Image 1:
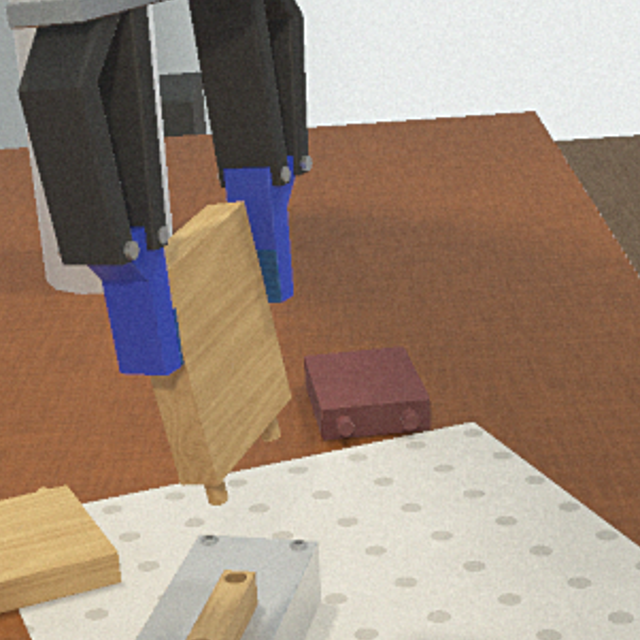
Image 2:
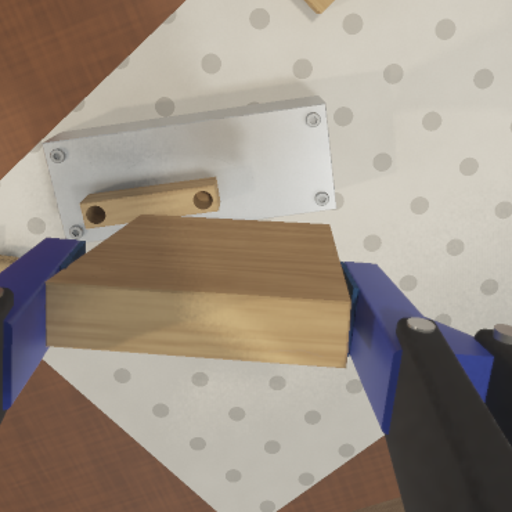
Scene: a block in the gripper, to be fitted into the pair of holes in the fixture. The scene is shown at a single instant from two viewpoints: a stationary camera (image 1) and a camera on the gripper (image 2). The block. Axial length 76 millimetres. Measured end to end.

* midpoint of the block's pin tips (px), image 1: (246, 468)
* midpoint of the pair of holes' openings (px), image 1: (218, 610)
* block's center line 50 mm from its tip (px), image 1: (206, 320)
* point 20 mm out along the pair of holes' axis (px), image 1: (212, 551)
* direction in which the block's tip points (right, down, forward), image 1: [0.25, 0.86, 0.45]
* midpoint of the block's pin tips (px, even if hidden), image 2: (237, 232)
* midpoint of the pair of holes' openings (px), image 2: (149, 207)
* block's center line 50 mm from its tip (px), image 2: (214, 281)
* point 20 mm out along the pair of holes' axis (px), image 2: (139, 226)
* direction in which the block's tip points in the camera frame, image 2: [0.09, -0.13, 0.99]
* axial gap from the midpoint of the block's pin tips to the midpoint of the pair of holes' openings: 31.4 mm
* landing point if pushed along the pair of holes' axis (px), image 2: (239, 201)
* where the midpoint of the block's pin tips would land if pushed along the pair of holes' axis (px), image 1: (253, 558)
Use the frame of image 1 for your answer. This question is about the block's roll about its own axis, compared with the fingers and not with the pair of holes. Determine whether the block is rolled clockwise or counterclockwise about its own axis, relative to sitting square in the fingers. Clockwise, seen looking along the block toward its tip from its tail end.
counterclockwise
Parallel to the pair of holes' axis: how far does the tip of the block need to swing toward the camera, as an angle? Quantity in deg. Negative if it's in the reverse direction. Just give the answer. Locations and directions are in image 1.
1
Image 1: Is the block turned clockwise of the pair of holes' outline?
Yes.
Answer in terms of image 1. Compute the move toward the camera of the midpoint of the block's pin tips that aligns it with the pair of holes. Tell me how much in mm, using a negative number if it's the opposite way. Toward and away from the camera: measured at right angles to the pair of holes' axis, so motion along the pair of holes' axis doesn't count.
31.4
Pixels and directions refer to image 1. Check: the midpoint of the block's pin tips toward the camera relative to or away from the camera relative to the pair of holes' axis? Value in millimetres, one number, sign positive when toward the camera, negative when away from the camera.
-31.4
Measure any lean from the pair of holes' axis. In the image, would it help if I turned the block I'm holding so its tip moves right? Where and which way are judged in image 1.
No
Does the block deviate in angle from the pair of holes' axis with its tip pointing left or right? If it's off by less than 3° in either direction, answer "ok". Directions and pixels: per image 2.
right
